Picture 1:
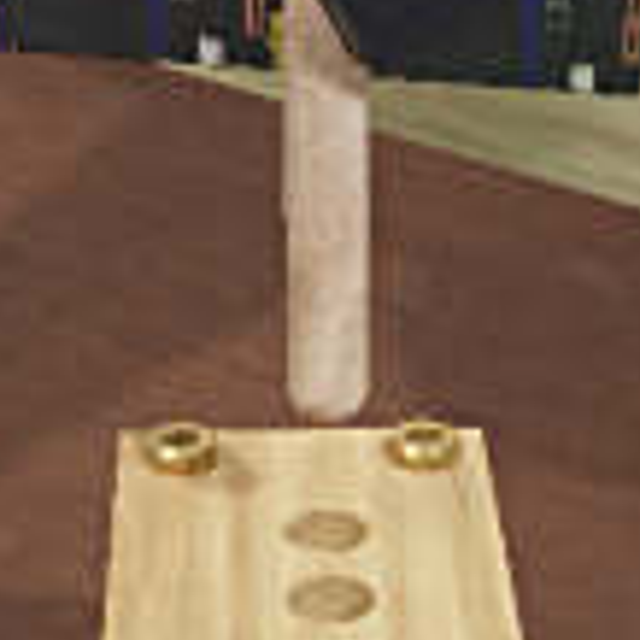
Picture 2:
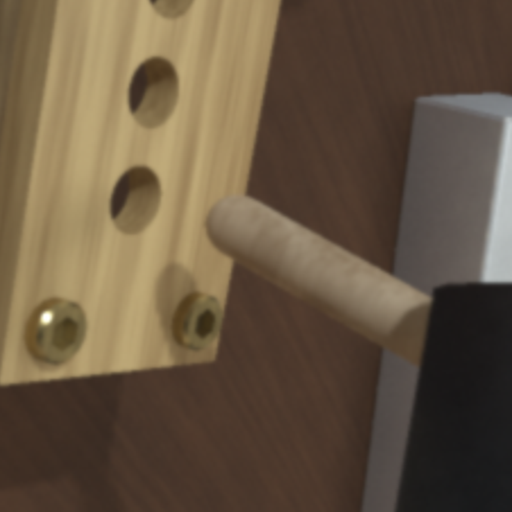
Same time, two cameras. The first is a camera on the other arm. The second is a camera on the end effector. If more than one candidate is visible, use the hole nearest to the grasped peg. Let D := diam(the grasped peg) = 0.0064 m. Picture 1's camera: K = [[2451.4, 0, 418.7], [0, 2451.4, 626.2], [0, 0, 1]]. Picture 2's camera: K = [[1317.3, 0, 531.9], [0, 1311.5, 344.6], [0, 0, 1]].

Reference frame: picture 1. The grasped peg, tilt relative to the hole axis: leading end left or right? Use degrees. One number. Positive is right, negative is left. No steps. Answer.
0
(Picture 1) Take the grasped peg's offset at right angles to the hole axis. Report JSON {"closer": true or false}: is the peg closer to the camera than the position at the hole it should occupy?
{"closer": true}
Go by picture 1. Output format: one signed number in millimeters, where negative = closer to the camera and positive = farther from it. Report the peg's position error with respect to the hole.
-1.0
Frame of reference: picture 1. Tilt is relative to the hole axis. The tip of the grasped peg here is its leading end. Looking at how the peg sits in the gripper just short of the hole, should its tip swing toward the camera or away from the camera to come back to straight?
Its tip should swing 11° away from the camera.
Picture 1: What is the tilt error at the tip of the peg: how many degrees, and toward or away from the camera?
11° toward the camera
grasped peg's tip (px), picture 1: [328, 421]
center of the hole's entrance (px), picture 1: [326, 530]
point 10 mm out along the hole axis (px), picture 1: [326, 423]
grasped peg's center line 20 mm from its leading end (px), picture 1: [326, 175]
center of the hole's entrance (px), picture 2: [136, 200]
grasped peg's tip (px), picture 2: [215, 213]
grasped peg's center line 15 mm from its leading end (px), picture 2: [326, 276]
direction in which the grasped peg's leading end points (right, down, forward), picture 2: [-0.81, -0.45, 0.36]
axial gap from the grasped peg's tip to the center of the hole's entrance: 10.7 mm
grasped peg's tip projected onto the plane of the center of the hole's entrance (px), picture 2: [136, 190]
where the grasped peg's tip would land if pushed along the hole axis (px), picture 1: [328, 536]
